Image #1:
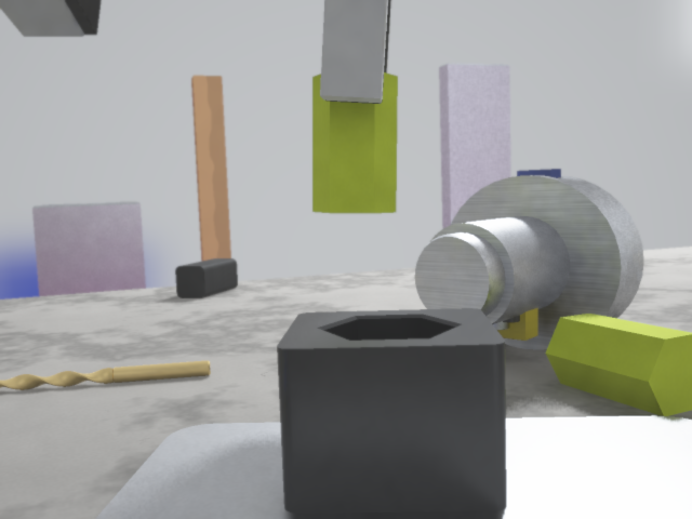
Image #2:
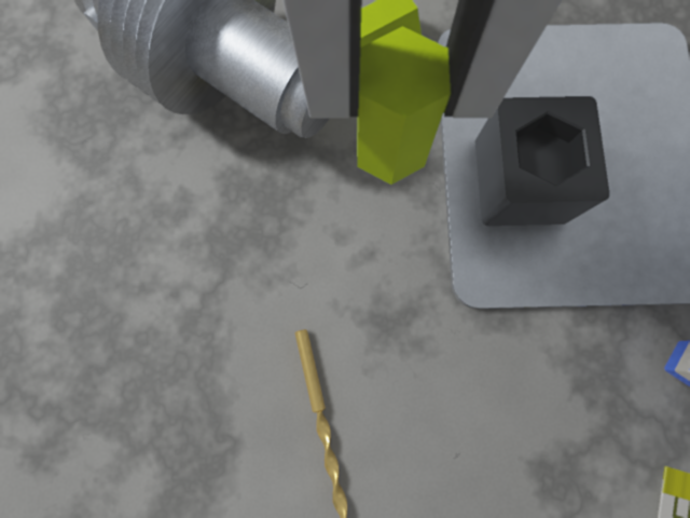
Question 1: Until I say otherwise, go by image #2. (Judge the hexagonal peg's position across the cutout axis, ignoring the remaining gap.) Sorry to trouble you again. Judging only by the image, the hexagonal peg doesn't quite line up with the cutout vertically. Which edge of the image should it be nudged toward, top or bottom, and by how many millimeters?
Top, 8.4 mm

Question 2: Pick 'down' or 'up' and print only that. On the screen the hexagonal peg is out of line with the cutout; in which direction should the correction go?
up

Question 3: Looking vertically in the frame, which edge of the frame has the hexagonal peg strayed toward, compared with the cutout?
The bottom edge

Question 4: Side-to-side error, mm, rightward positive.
-49.6 mm

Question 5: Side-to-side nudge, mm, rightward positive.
49.6 mm

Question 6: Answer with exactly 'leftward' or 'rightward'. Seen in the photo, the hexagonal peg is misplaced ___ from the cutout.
leftward

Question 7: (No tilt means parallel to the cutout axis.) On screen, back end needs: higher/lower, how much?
Lower, 2°

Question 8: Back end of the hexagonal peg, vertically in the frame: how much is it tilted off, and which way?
2°, up
